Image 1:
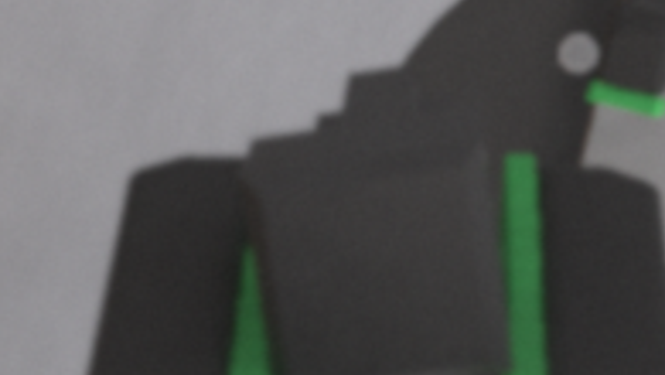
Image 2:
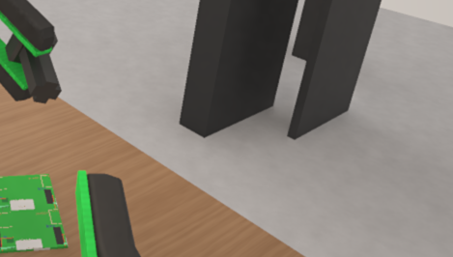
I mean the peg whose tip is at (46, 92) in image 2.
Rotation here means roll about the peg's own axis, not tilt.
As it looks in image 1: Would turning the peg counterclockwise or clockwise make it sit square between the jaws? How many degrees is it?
clockwise, 11 degrees
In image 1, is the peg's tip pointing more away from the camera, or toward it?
away
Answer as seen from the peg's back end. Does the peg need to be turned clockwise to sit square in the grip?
yes
